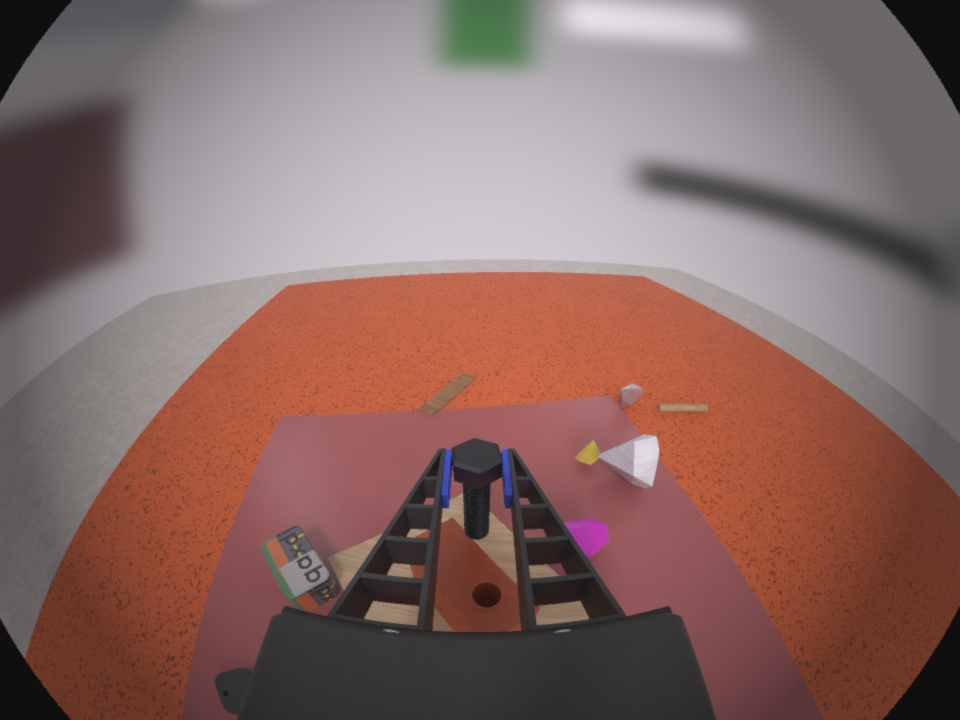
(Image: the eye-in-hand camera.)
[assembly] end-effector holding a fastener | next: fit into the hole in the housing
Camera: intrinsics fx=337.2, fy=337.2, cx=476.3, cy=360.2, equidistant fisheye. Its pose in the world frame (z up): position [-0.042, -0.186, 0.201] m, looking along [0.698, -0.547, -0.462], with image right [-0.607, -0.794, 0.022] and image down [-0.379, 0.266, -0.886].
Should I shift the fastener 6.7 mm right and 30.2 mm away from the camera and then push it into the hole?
Not yet. That move goes the wrong way. Swing the fastener's top 3° toward the camera, pivoting on its leading end. Shift the fastener 6.7 mm right and 30.2 mm toward the camera. Then push it straight in.
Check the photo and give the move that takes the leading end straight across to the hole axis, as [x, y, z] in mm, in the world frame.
[-27.1, 14.9, 0.0]
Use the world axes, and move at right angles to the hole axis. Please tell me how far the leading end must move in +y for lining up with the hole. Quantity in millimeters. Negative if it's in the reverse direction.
14.9
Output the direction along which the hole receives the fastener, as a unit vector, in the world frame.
[0.00, 0.00, -1.00]
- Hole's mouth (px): (486, 594)
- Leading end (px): (476, 530)
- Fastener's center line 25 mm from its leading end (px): (476, 496)
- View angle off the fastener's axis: 37°
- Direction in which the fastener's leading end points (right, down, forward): [0.00, 0.91, 0.41]
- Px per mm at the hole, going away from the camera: 1.9
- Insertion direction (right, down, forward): [-0.02, 0.89, 0.46]
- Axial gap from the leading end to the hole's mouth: 8.6 mm
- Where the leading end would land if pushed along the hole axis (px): (476, 540)
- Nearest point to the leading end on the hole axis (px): (487, 587)
